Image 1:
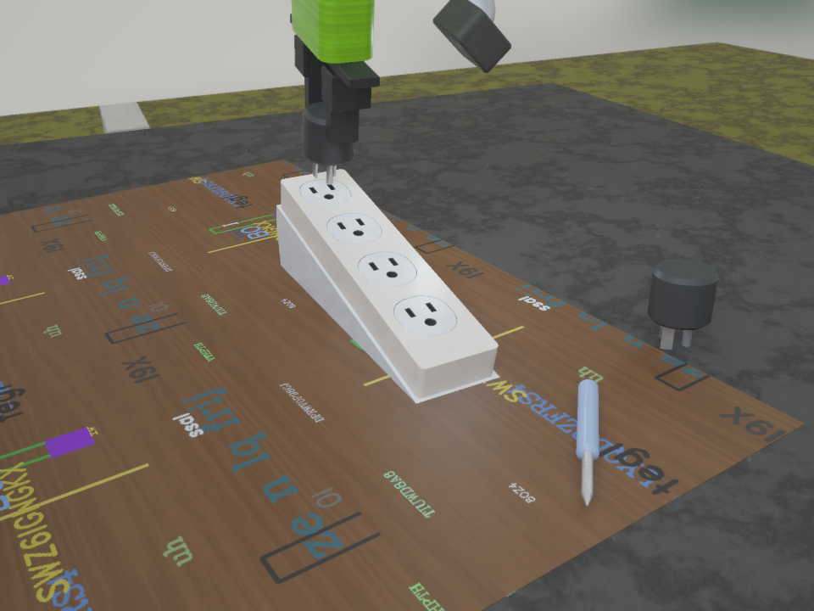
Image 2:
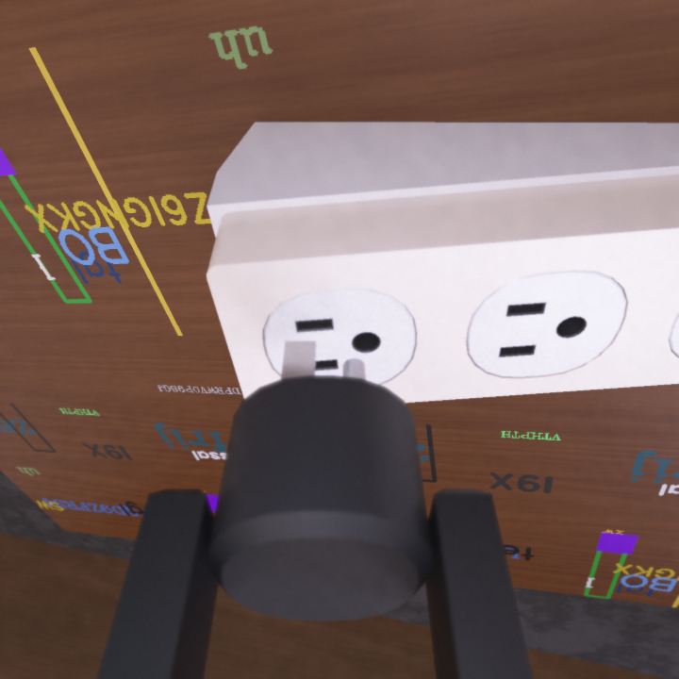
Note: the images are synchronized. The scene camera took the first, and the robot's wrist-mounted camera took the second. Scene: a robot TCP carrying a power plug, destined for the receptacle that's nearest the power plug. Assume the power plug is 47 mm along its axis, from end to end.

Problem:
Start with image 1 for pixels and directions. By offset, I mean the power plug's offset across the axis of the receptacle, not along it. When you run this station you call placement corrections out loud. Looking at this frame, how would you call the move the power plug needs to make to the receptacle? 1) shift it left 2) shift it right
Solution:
1
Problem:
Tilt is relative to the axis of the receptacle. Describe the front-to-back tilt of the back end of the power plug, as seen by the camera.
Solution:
Leaning away from the camera
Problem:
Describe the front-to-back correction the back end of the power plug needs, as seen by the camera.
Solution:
Leaning toward the camera
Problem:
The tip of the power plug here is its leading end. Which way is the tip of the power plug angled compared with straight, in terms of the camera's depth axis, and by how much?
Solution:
Toward the camera, 2°
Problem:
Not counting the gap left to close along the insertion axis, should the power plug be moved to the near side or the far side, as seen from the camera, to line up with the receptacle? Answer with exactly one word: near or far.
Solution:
near
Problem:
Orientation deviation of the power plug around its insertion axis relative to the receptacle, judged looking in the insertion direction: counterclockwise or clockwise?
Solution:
clockwise
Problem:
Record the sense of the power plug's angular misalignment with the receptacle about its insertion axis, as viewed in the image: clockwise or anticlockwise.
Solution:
clockwise
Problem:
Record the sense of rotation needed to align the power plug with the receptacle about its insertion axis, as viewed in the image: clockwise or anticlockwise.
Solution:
anticlockwise
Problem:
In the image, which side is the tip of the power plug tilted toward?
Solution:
Left
